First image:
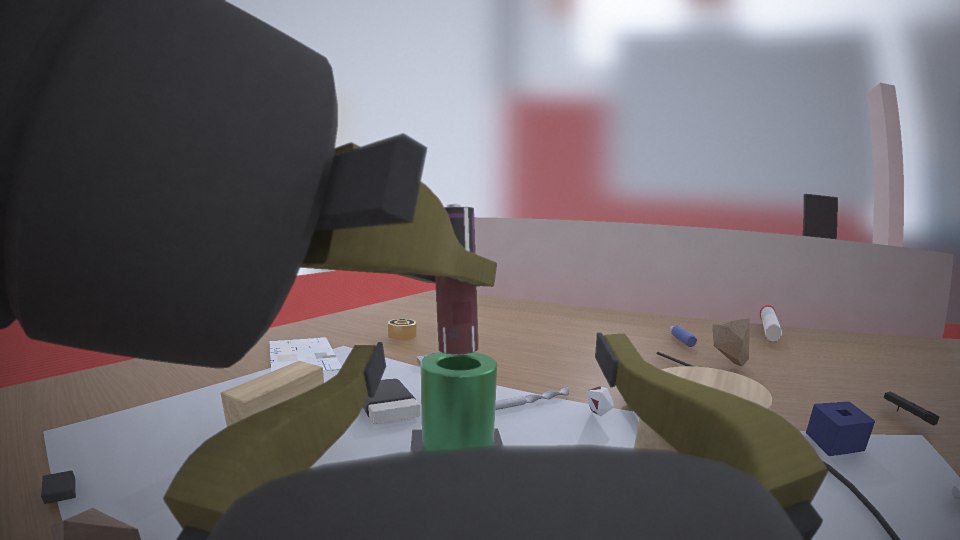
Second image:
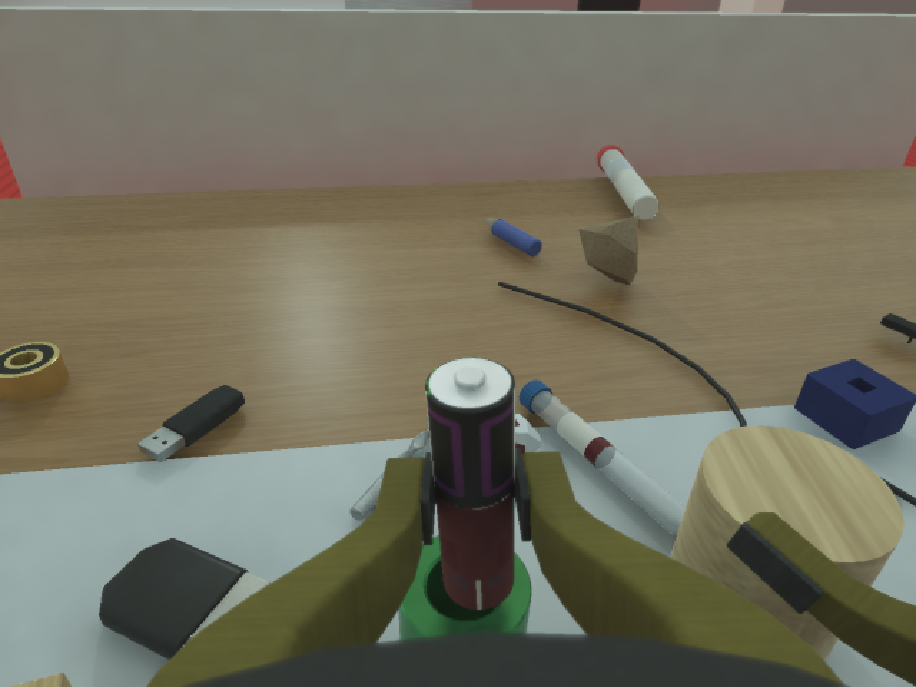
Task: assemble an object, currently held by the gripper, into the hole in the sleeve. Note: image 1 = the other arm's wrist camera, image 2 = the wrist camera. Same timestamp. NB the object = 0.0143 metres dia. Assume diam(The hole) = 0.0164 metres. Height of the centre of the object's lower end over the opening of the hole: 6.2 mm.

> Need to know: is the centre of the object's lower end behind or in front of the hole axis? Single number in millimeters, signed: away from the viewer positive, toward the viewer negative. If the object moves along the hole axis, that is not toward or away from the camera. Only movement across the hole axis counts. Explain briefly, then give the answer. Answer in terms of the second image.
The second image: tip at [478, 578], hole at [464, 583]
The first image: tip at [458, 349], hole at [458, 362]
Let g be the gap along the axis, d the offset away from the second image's camera, and s the offset to the right in the second image
s ≈ 2.8 mm
In the second image it looks 1.0 mm out along the axis: 0.58 g + 0.81 d - 0.01 s = 1.0
In the first image it looks 4.4 mm out along the axis: 0.94 g + 0.24 d - 0.23 s = 4.4
Solving: g = 6.2 mm, d = -3.1 mm
Answer: -3.1

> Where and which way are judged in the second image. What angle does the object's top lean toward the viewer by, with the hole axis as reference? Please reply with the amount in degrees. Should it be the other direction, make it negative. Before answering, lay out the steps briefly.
If it were straight, the object would be seen about 36° from end-on
It's seen about 36° from end-on
Its top leans 36 - 36 = 0°
Answer: 0

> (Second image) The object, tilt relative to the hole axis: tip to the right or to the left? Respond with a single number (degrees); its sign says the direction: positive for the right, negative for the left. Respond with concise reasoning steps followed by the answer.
Tip at [478, 578]
50 mm back along its center line: [469, 381]
If it were straight, that would be at [491, 379]
The difference has a component of 21.7 px to the left
At about 6.35 px/mm, that's 21.7 / 6.35 = 3.4 mm
Its top leans asin(3.4 / 50) = 4° that way, so its tip points to the right
Answer: 4

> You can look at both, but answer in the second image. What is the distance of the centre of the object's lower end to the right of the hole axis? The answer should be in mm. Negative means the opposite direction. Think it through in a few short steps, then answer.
Tip at [478, 578], hole at [464, 583]
Gap along the axis ≈ 6.2 mm
Pushed straight in, it lands at [477, 597]
Its miss has a component of 13.6 px to the right
Scale that way ≈ 4.77 px/mm
Offset = 13.6 / 4.77 = 2.9 mm
Answer: 2.9

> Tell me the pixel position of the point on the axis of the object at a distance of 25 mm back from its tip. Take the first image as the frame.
[455, 280]

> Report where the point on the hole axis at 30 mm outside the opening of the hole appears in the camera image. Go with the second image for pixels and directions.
[469, 482]

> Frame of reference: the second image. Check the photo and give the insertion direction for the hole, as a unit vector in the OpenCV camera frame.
[-0.02, 0.84, 0.55]

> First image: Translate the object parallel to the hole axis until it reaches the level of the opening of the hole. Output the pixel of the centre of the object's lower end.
[458, 366]

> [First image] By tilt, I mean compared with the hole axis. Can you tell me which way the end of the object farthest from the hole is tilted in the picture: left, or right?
Left
